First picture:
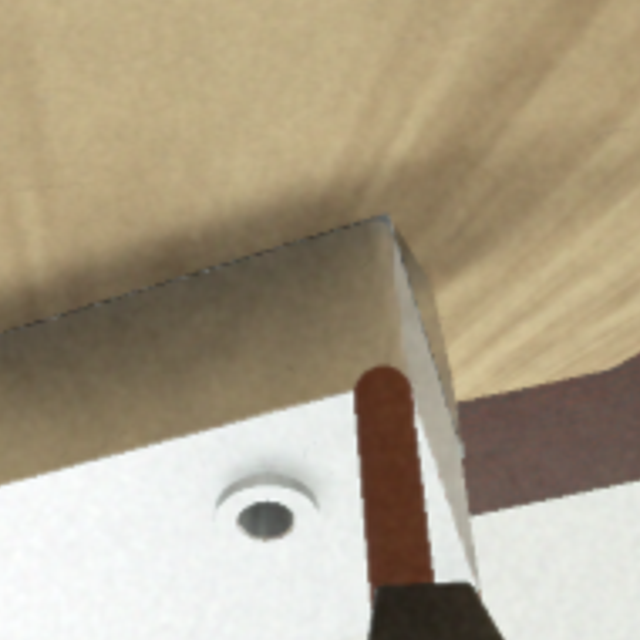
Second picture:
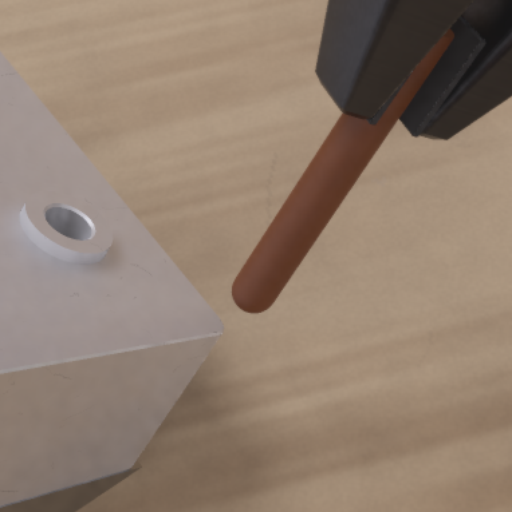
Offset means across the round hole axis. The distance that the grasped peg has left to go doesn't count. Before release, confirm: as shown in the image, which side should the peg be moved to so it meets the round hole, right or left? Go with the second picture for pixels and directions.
Left
